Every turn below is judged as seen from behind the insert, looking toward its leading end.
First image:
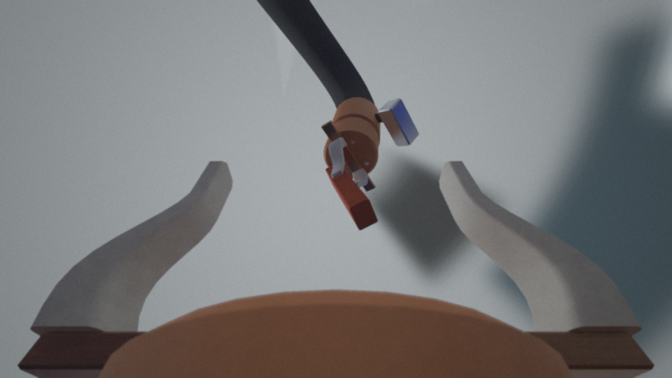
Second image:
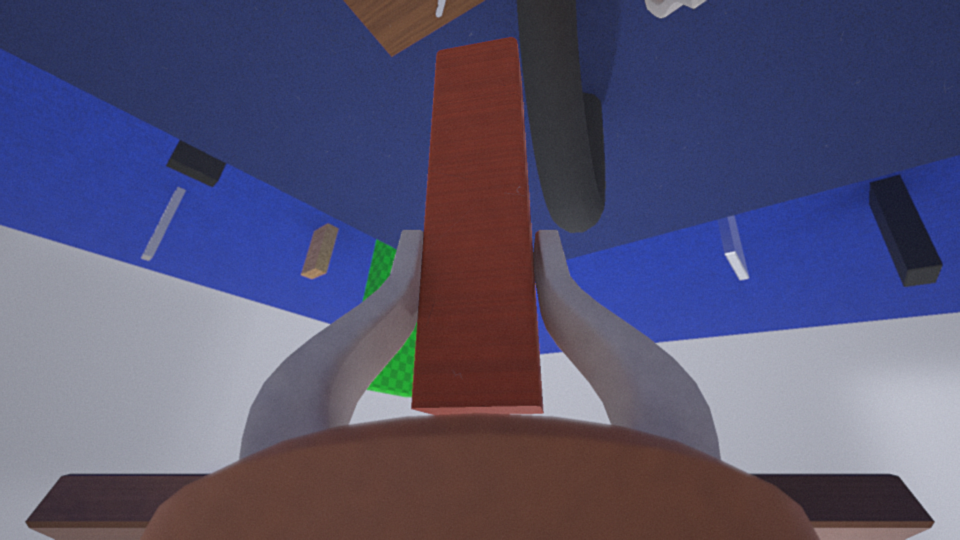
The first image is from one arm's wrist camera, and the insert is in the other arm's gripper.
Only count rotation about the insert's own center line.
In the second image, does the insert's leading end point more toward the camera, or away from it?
Away

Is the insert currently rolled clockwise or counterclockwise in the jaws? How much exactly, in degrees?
Counterclockwise, 10.9°

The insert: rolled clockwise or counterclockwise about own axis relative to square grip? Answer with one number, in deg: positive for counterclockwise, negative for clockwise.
+10.9
